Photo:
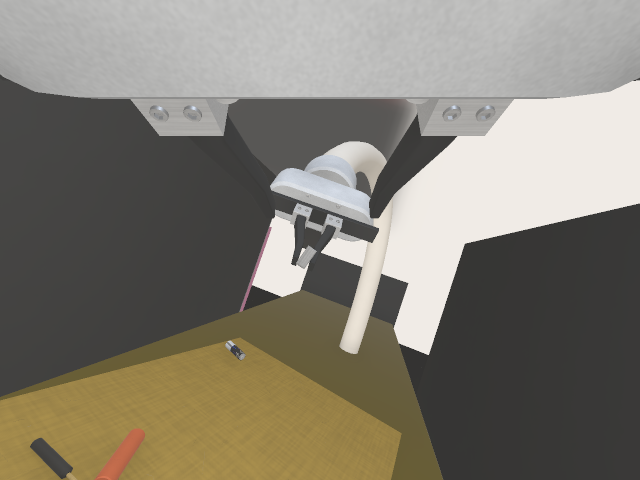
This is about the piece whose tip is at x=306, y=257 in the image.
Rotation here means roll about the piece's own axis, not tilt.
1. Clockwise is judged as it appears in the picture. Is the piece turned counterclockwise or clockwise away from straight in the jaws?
Clockwise
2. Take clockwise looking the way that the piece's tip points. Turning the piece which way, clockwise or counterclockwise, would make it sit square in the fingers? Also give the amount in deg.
16.3° clockwise
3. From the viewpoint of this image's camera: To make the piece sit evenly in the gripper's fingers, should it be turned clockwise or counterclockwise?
Counterclockwise
